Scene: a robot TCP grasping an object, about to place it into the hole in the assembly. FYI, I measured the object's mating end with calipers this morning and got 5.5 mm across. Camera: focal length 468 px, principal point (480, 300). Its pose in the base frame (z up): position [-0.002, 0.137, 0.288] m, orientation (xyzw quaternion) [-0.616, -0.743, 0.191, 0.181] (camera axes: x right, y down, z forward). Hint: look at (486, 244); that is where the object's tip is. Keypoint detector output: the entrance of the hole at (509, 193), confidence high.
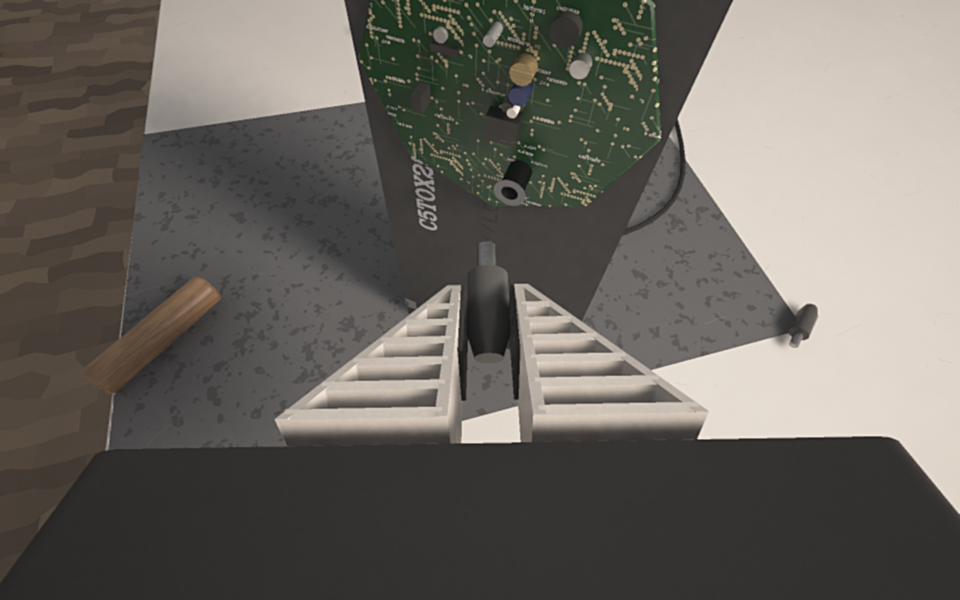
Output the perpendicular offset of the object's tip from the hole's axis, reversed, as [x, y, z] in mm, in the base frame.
[-0.4, -2.2, -8.5]
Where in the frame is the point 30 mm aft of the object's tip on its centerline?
(488, 336)
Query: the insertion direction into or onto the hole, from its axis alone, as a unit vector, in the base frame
[-0.98, 0.18, 0.00]
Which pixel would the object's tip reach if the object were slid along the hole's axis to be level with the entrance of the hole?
(518, 177)
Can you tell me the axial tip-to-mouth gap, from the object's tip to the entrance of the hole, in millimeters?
30.0 mm
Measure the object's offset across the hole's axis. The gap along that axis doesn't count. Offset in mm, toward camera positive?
8.7 mm
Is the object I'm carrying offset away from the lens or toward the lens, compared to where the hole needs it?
It's offset toward the lens.
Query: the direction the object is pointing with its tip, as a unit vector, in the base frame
[-0.98, -0.19, 0.04]
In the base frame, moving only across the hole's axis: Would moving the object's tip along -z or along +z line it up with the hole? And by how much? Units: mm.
-z, 8.5 mm
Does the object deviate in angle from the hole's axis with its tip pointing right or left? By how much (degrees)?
left, 22°
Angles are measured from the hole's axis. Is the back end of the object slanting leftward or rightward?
It slants rightward.
